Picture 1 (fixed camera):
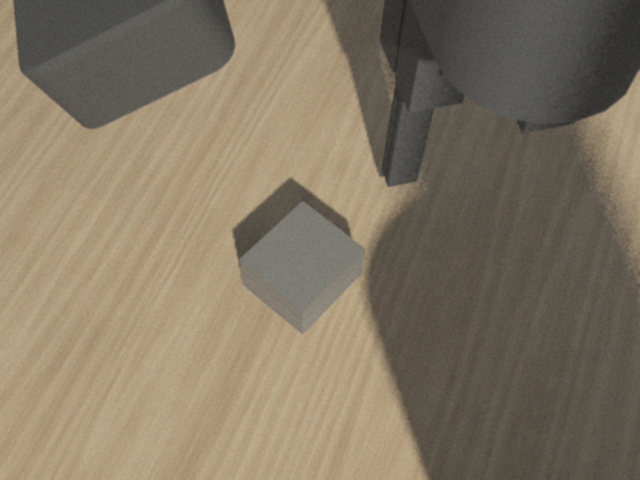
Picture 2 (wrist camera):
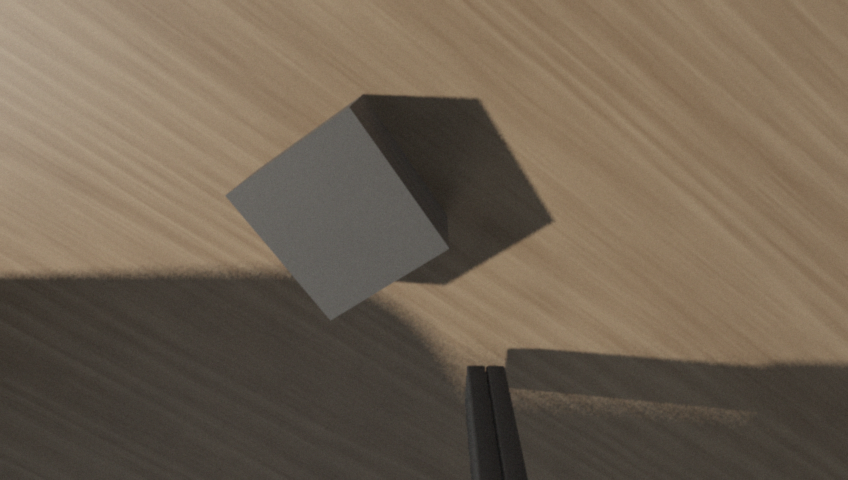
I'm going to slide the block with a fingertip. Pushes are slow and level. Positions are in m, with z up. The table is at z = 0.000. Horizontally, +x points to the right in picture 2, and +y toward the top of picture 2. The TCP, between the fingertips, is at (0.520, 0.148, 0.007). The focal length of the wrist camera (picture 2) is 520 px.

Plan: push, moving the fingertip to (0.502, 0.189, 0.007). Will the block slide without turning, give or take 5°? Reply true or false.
false

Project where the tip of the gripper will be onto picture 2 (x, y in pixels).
(409, 219)

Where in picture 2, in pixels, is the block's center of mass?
(346, 206)

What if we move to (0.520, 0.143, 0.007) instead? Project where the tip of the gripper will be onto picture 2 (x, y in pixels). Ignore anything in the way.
(483, 399)
